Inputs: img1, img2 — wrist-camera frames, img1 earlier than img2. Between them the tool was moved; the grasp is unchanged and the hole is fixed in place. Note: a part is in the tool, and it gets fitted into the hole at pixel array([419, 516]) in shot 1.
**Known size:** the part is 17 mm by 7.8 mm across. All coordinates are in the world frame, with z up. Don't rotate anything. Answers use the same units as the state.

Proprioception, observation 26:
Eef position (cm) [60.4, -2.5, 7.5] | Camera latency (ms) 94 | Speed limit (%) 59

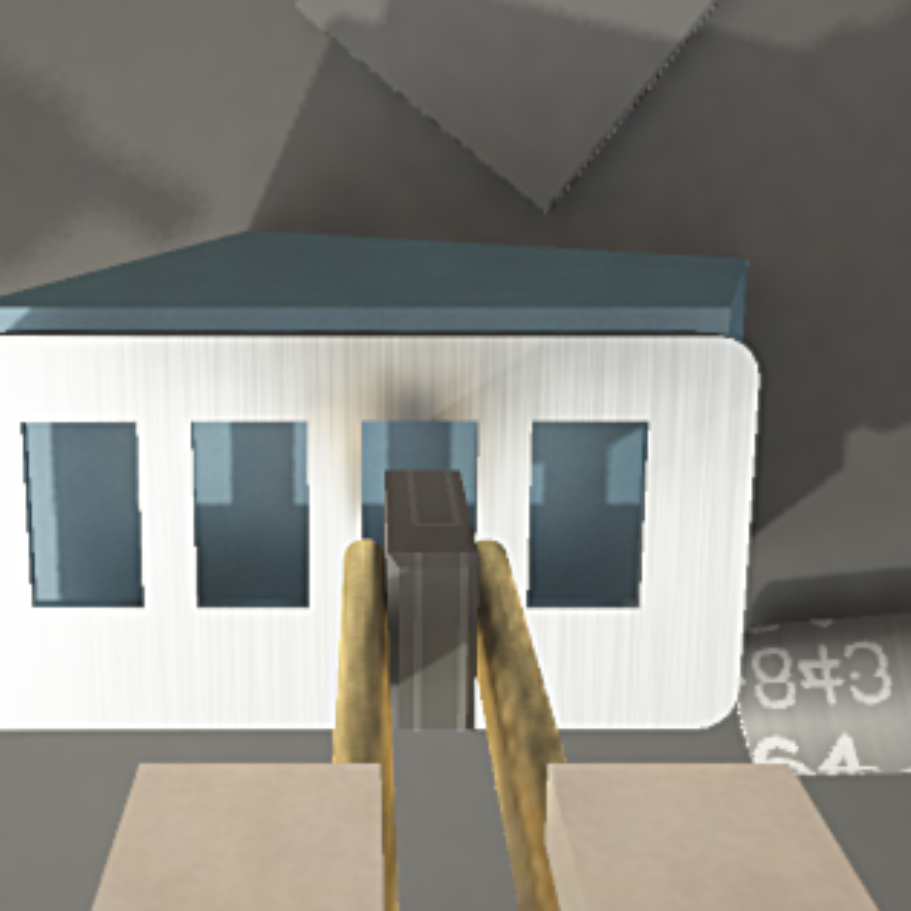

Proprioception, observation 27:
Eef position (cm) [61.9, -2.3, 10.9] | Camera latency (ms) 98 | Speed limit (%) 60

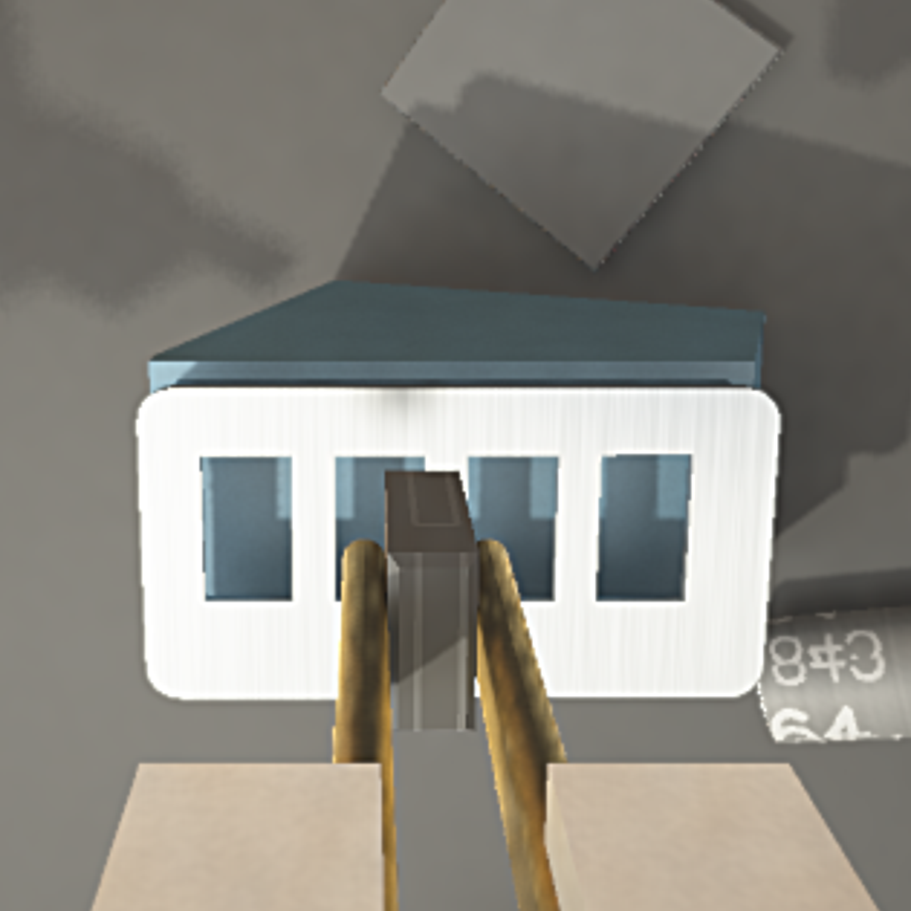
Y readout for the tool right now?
-2.3
